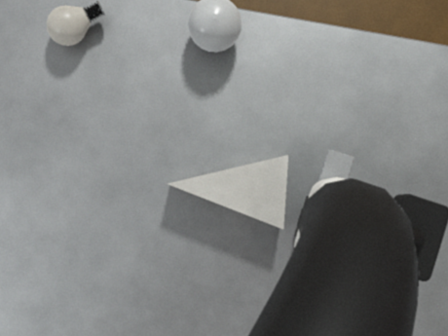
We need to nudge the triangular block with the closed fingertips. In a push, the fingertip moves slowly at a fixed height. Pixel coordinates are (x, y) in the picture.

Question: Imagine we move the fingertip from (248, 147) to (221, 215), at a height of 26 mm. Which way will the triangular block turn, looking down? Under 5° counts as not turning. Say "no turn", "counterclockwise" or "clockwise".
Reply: counterclockwise
